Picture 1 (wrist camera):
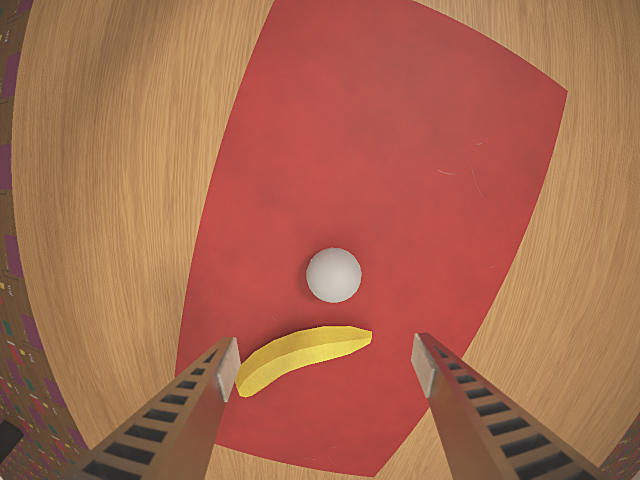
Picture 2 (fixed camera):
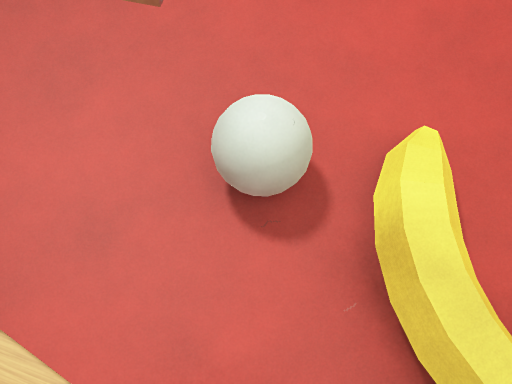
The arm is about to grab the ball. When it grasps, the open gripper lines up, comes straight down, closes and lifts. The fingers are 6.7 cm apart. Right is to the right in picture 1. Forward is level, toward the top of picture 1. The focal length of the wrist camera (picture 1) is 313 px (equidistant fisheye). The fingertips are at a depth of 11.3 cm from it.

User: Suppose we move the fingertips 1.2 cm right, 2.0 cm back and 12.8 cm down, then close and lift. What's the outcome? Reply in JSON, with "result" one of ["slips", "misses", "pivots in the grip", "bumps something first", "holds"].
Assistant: {"result": "holds"}

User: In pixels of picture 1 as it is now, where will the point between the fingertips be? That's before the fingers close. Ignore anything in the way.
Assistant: (339, 276)

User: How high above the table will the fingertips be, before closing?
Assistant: 1.5 cm

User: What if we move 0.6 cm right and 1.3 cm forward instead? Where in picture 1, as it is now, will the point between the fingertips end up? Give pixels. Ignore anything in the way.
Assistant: (343, 323)

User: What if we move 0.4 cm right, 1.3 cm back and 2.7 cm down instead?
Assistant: (332, 341)

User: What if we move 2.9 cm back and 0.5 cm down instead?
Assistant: (324, 396)

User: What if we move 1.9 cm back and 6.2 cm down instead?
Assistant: (324, 316)
